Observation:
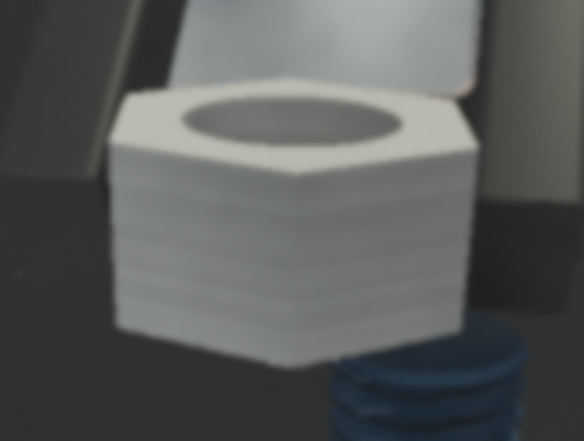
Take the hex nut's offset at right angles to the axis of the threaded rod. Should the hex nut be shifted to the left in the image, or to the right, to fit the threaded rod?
It should be shifted to the right.
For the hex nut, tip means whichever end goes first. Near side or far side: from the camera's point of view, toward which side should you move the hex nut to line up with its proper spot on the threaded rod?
Near side
